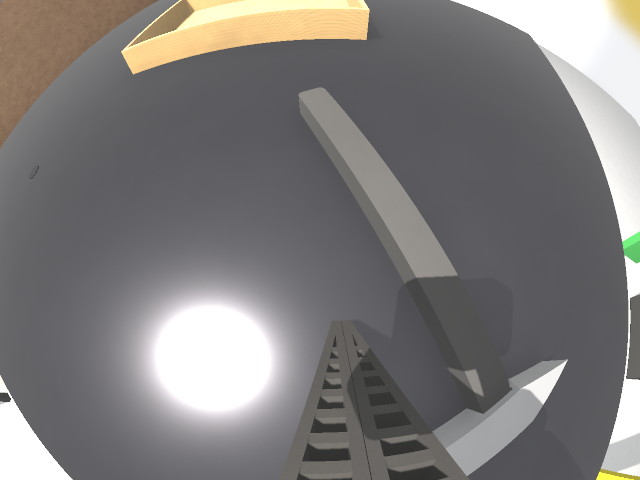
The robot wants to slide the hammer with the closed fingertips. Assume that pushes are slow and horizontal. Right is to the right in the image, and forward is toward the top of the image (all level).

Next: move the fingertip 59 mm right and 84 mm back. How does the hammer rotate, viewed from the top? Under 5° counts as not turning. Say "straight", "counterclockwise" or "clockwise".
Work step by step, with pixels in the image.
The push goes from (340, 326) to (455, 469).
In the image, it goes mostly down.
The center of mass is at (484, 393).
The push's line passes left of the center of mass.
Pushing down, left of the center of mass, turns it counterclockwise.
Answer: counterclockwise

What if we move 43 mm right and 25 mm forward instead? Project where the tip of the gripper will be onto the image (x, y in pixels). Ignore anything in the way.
(422, 273)

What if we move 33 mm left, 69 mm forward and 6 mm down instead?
(280, 204)
